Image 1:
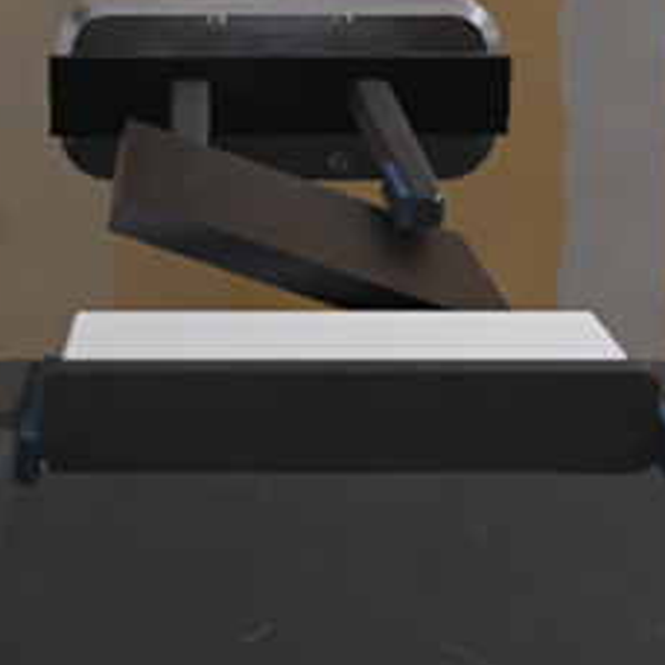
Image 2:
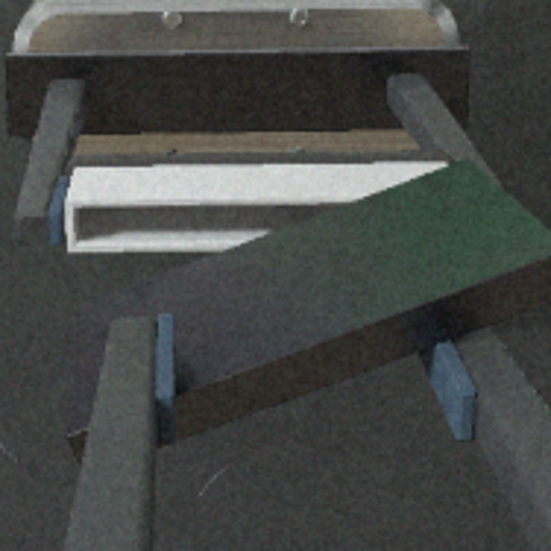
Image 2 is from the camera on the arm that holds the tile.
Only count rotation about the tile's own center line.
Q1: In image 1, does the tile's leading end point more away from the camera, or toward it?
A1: toward

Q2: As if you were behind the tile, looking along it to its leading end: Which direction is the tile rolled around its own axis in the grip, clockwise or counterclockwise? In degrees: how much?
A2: counterclockwise, 20.3°

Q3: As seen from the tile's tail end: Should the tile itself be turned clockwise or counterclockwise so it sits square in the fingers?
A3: clockwise

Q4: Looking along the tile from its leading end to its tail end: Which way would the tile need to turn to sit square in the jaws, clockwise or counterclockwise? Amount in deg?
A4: counterclockwise, 20.3°

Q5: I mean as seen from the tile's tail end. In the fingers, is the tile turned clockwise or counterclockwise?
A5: counterclockwise
